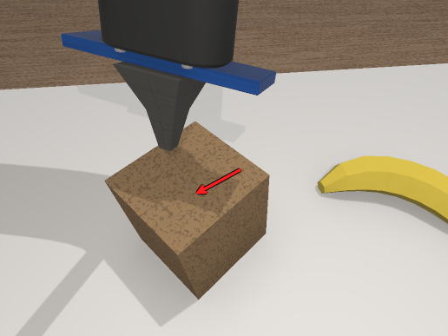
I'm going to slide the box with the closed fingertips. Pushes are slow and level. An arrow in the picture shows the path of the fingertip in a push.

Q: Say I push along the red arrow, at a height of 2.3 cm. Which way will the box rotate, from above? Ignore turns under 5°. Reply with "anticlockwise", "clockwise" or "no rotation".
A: anticlockwise
